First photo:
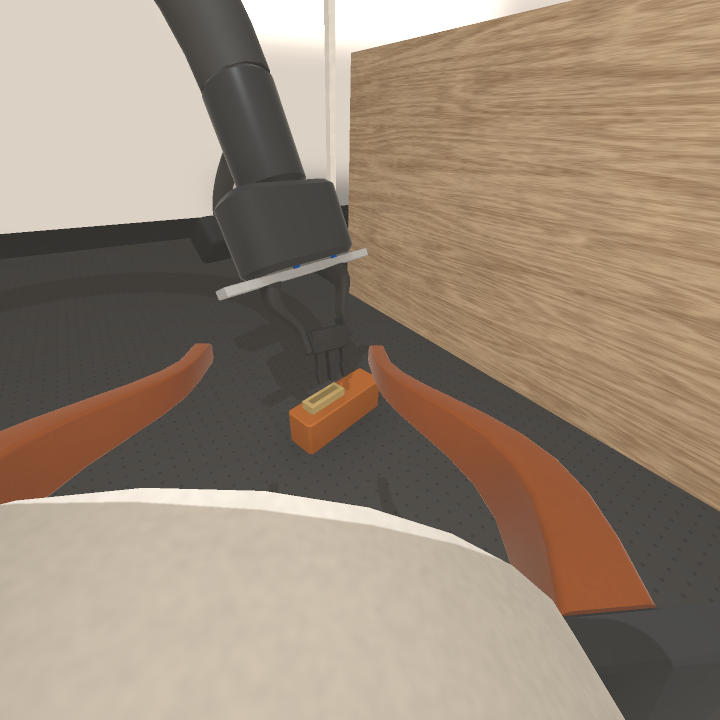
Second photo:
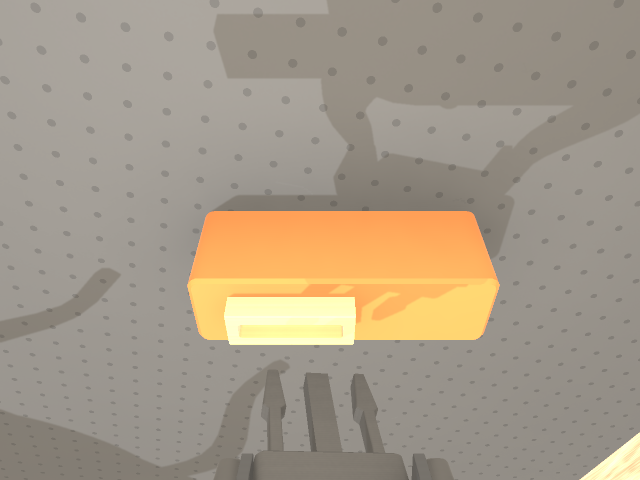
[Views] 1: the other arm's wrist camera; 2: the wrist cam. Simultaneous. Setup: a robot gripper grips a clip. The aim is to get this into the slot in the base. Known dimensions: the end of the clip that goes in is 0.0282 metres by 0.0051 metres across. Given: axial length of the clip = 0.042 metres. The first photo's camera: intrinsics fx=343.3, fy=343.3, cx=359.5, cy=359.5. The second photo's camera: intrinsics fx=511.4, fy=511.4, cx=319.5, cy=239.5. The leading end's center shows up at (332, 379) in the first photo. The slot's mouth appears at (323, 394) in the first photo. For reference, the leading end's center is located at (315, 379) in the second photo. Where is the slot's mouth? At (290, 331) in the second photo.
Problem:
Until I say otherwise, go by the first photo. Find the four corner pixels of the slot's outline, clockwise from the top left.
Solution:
(307, 400), (334, 384), (338, 387), (312, 404)

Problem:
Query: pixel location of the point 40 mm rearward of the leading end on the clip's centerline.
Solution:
(328, 330)

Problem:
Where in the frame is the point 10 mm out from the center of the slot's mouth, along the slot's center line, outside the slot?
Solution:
(323, 384)

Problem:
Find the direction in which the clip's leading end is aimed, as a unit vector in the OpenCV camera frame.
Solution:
[0.06, 0.94, 0.33]

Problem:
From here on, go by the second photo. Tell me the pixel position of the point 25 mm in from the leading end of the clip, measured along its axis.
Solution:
(327, 460)

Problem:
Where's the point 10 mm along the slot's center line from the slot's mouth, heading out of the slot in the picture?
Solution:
(289, 362)

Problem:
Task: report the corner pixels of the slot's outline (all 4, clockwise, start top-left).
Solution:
(237, 325), (343, 325), (342, 338), (239, 338)

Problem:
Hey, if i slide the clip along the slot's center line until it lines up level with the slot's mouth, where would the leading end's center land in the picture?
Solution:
(315, 339)

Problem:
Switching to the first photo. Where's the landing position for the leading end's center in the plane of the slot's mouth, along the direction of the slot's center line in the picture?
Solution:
(332, 392)

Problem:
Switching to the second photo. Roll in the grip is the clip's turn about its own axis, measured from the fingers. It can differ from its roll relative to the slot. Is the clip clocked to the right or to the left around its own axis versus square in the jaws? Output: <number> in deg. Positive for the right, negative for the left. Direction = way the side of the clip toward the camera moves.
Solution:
10

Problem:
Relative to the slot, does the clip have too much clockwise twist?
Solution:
Yes.

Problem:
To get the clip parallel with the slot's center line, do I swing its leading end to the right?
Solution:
yes

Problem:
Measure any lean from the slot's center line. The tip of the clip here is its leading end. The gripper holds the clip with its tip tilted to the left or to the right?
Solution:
The tip is tilted to the left.

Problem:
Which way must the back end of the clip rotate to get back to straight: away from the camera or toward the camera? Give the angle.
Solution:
Away from the camera, 14°

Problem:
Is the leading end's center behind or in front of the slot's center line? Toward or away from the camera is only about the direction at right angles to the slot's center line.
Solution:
behind

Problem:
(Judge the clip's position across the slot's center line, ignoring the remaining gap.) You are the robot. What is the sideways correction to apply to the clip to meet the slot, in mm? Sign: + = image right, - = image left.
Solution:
-7 mm

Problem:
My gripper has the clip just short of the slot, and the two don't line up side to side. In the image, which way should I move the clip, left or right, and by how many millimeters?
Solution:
Left, 7 mm
